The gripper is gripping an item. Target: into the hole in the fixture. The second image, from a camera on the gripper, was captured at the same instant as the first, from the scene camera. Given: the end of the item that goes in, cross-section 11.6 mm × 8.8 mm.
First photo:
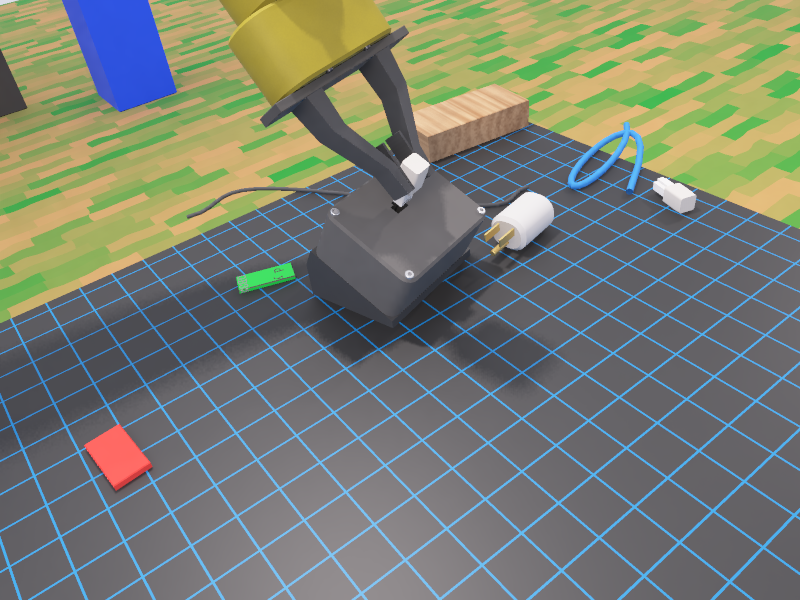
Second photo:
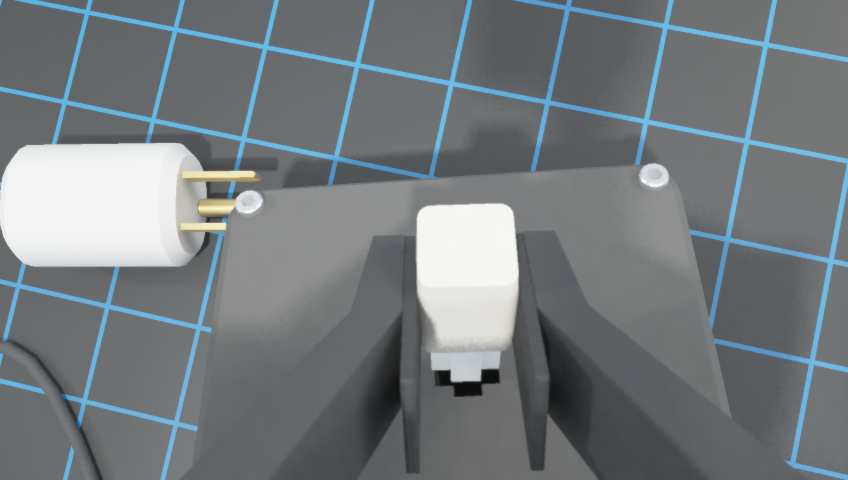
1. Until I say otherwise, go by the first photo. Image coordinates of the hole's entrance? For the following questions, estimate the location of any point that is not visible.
(399, 206)

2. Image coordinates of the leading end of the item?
(402, 199)

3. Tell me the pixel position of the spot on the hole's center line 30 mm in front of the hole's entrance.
(412, 175)

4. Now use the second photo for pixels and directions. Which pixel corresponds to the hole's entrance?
(466, 367)

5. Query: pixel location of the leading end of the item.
(464, 352)

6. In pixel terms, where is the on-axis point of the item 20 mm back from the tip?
(465, 298)

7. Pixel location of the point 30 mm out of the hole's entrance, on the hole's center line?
(457, 286)

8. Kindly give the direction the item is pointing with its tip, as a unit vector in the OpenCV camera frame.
[0.04, 0.53, 0.85]

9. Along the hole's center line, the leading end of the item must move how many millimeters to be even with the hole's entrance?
6.6 mm

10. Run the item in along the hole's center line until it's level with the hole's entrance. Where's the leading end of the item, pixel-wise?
(466, 367)

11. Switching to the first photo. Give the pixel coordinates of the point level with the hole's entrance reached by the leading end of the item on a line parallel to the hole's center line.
(399, 206)

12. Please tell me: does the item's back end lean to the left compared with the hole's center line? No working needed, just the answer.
yes

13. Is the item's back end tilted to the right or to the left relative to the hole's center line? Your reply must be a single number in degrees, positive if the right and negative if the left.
-2

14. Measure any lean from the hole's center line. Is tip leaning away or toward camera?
away
